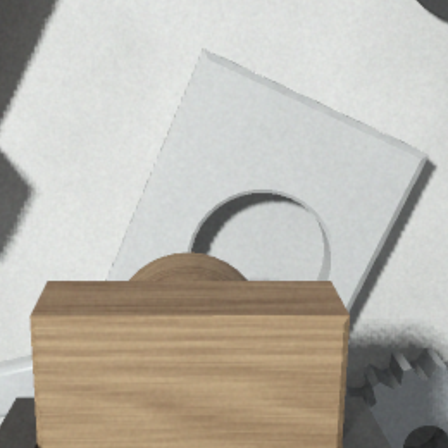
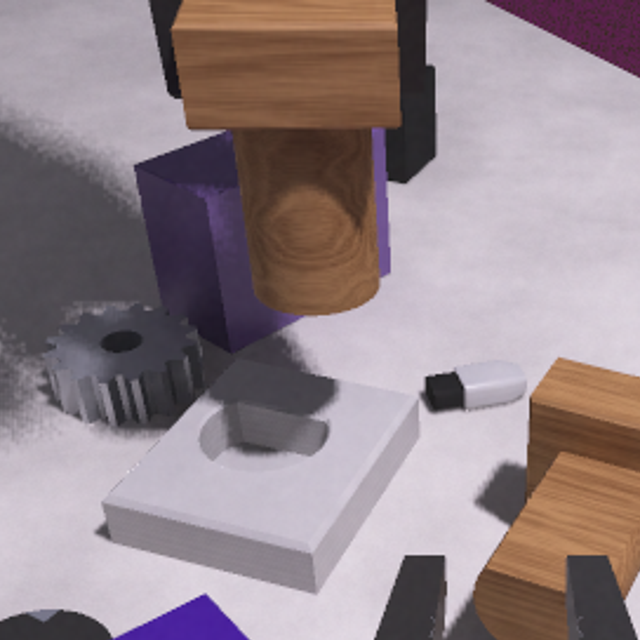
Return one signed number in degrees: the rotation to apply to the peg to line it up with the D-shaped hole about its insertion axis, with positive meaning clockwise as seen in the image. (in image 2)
24
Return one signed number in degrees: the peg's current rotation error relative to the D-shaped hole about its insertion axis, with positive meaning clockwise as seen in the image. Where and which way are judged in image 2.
-24
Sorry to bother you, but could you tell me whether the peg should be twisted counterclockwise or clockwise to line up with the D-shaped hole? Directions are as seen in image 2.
Clockwise
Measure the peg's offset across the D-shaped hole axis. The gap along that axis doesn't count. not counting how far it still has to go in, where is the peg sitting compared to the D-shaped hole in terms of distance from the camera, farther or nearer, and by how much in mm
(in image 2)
farther, 2.2 mm
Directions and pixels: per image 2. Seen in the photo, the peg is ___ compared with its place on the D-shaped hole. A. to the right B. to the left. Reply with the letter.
A
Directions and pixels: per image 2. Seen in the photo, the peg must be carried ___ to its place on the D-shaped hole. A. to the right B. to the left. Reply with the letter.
B
